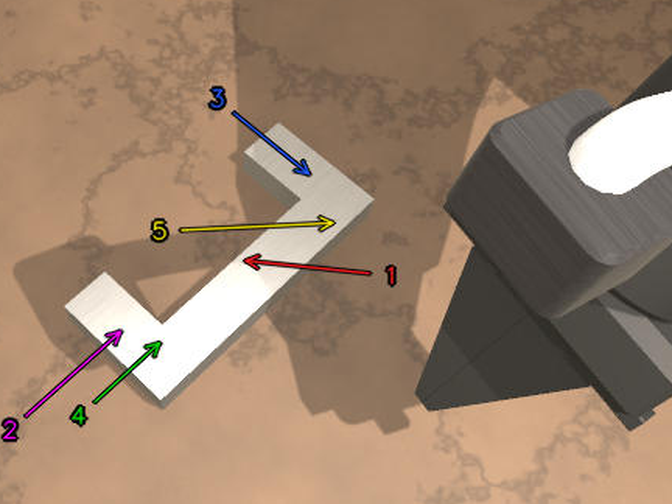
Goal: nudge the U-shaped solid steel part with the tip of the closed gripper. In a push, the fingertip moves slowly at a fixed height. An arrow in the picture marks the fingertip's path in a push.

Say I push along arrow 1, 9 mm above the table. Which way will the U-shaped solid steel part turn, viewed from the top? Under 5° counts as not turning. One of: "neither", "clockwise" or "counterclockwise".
counterclockwise
